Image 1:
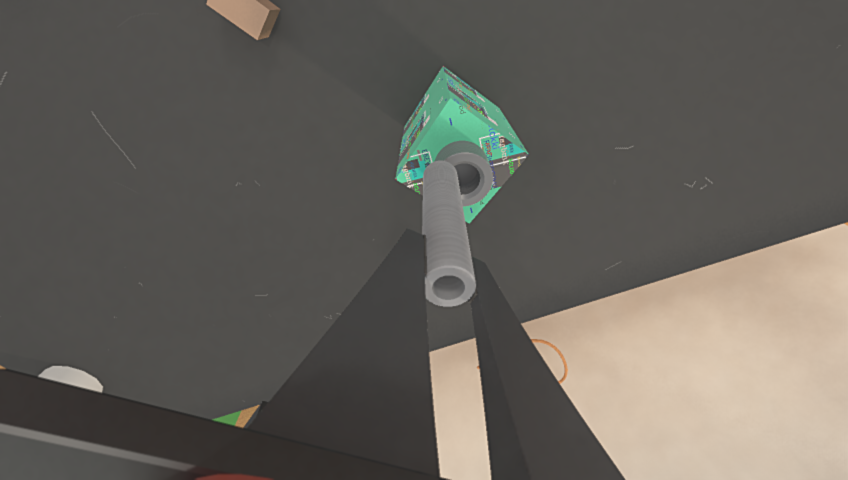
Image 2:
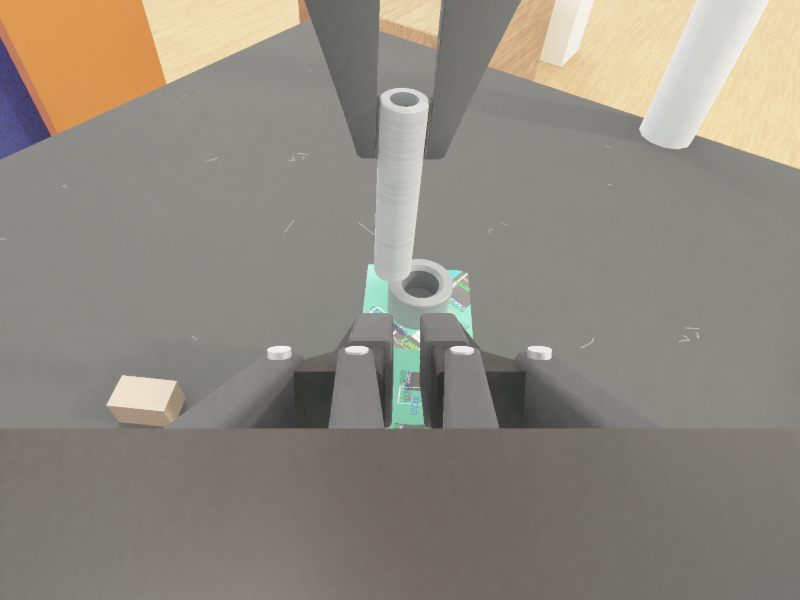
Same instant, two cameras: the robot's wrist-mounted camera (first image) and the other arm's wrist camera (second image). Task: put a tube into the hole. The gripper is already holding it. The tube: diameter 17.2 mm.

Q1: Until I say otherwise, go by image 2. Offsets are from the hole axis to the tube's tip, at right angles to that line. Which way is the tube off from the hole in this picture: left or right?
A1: left

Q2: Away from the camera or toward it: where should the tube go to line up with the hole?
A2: Away from it

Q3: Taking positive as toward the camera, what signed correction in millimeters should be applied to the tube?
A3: -2 mm
